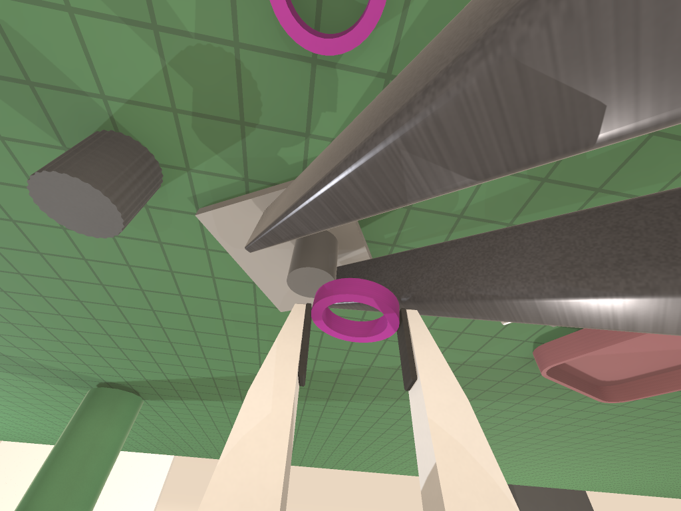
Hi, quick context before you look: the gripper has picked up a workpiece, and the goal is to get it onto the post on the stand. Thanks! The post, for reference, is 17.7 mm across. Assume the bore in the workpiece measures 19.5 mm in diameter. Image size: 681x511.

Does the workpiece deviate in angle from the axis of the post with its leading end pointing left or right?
right

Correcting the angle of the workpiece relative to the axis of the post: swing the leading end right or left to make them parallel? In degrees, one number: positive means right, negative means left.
-6

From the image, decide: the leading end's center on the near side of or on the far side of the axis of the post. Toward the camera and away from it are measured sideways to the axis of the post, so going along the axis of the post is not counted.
near side

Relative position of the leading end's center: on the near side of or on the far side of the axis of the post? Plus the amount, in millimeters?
near side, 8.4 mm

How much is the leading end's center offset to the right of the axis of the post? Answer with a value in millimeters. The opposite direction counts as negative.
15.6

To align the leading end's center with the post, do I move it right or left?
left
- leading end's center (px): (356, 304)
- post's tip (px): (311, 283)
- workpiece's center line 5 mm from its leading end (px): (354, 318)
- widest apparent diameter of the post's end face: 49 px
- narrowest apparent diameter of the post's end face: 30 px
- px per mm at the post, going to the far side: 1.7
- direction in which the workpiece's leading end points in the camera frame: [0.14, -0.72, 0.68]
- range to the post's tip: 10.6 cm
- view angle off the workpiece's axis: 56°
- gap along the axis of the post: 13.2 mm
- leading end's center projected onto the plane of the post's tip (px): (356, 271)
